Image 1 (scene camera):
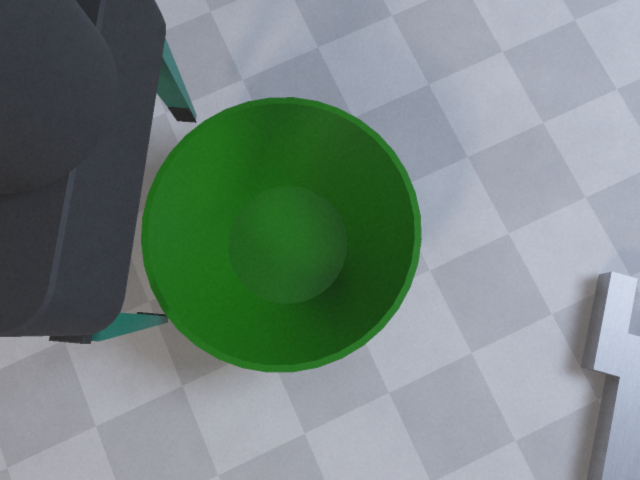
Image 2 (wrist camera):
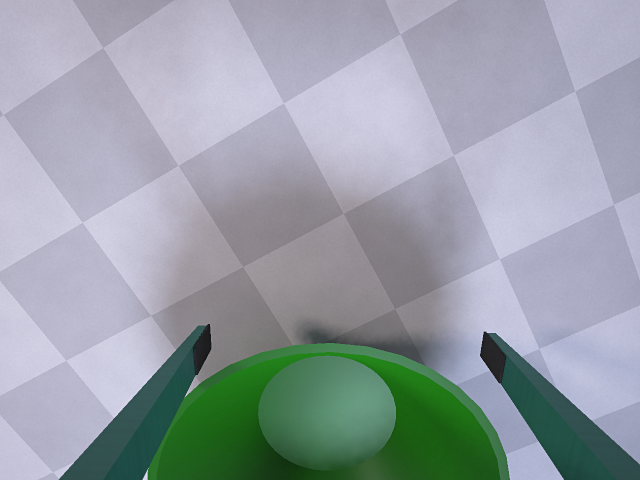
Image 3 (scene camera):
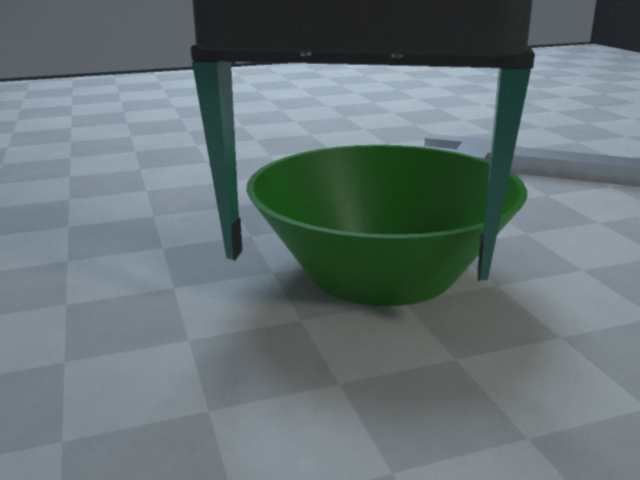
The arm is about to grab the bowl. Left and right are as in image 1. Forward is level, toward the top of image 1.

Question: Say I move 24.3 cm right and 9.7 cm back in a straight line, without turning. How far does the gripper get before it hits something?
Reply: About 0.7 cm
